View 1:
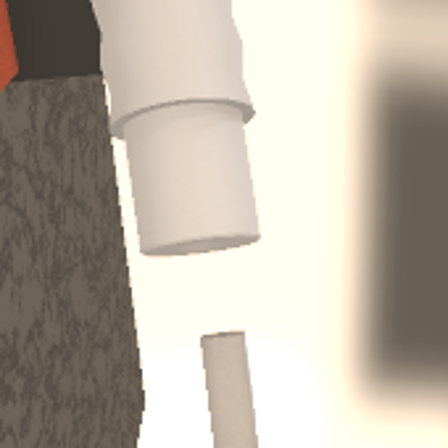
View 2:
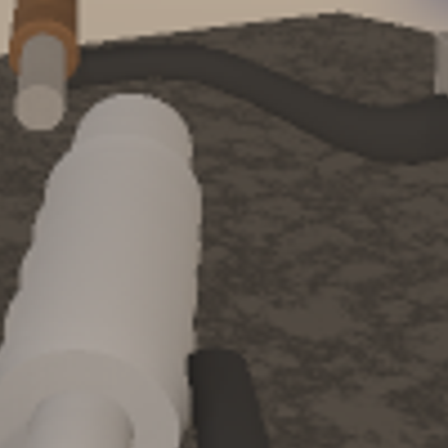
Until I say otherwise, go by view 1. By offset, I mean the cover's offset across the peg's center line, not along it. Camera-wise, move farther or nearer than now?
Farther
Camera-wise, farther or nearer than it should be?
Nearer
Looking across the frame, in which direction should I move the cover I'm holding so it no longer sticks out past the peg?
To the right.
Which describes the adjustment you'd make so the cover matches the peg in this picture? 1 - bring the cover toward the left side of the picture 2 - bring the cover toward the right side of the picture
2
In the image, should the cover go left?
No
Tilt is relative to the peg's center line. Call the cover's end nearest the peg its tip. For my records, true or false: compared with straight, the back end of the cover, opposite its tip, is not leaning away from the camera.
False
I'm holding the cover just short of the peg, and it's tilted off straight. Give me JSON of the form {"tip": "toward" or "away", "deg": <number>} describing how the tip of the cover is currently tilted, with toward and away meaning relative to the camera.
{"tip": "toward", "deg": 6}
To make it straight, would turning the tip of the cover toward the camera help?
No
